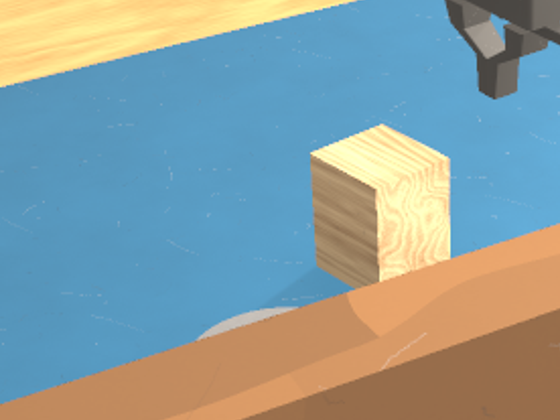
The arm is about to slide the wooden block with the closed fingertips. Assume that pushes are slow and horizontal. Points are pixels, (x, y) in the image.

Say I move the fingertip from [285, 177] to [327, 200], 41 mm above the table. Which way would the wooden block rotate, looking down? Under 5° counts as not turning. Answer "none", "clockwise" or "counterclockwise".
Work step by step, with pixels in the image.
In the image, it goes mostly right.
The center of mass is at [381, 212]. Projected to the push's height, it's at [380, 197].
The push's line passes below the center of mass.
Pushing right, below the center of mass, turns it counterclockwise.
Answer: counterclockwise
